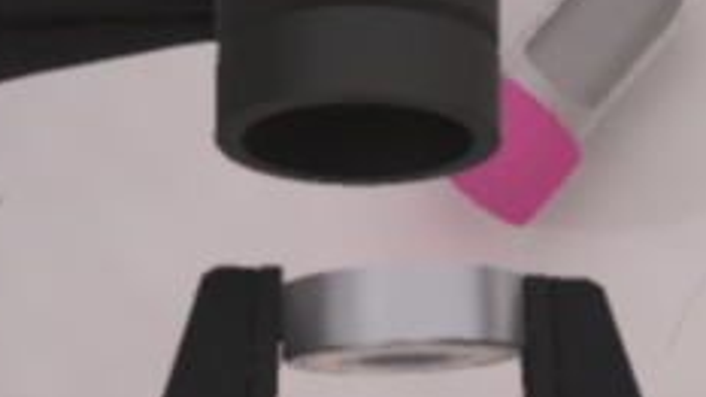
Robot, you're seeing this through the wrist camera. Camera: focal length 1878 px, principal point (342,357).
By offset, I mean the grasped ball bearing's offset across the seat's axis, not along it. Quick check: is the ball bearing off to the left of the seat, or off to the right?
It's off to the right.
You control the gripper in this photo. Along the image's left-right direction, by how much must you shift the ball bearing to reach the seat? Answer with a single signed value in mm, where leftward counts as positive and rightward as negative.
+3.1 mm
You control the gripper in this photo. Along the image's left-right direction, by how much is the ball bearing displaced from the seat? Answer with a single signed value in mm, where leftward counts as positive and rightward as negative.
-3.1 mm
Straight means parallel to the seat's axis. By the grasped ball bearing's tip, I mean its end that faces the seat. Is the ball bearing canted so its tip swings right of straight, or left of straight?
Left
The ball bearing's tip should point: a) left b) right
b
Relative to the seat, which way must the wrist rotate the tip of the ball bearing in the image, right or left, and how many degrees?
Right, 2.6 degrees
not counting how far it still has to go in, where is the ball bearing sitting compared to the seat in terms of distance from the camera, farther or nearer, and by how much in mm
nearer, 4.9 mm
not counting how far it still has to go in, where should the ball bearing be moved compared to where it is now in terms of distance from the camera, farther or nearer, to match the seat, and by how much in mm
farther, 4.9 mm
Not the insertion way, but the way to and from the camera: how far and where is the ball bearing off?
4.9 mm too close to the camera
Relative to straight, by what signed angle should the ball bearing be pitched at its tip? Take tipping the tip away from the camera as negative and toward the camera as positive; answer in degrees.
-5.1°
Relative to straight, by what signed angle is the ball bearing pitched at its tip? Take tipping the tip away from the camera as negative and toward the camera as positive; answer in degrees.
+5.1°
